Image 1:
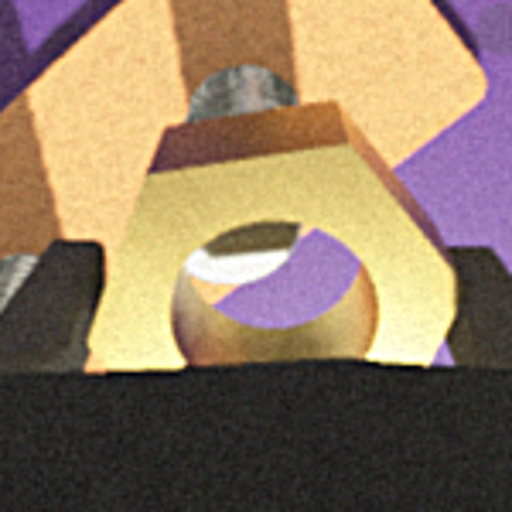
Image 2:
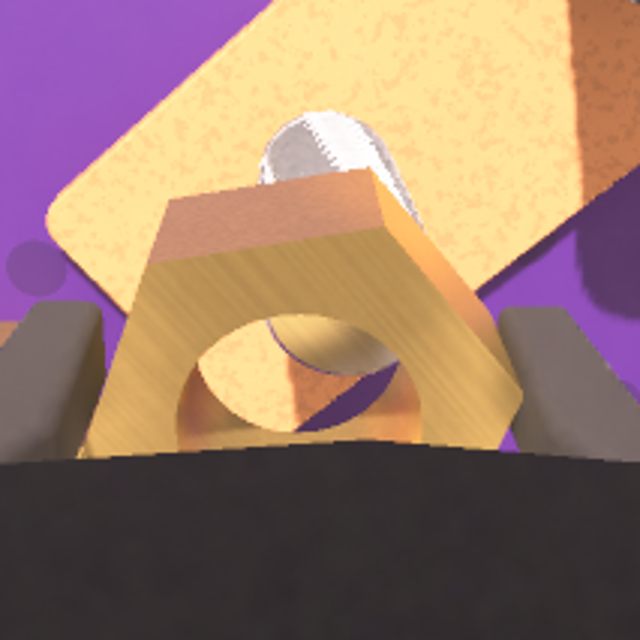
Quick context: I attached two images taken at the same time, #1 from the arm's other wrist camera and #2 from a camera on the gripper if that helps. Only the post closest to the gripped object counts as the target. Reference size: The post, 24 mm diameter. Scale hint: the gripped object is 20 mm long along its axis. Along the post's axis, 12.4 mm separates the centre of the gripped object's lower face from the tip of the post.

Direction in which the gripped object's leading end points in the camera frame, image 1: [-0.01, -0.38, 0.92]
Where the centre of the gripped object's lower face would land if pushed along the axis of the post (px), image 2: x=294, y=299
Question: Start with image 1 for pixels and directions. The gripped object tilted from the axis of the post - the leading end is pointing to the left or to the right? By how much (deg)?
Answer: Left, 2°
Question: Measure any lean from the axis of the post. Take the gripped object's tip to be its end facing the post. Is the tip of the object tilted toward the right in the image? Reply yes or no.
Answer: no
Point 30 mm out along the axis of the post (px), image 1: x=208, y=308
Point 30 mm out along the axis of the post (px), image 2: x=375, y=411
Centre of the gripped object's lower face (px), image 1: x=273, y=248
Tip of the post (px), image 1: x=226, y=215
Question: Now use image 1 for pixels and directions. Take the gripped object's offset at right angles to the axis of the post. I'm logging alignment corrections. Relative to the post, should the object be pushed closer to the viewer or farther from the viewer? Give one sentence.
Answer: It should be pushed farther from the viewer.
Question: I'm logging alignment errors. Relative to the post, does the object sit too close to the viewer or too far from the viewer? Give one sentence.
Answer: It sits too close to the viewer.
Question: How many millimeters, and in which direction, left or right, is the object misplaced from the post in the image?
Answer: 7.1 mm, right
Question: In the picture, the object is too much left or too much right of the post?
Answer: Too much right
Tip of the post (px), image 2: x=351, y=296
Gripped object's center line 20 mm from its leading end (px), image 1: x=274, y=317
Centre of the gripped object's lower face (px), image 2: x=298, y=340
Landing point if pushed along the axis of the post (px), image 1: x=275, y=215
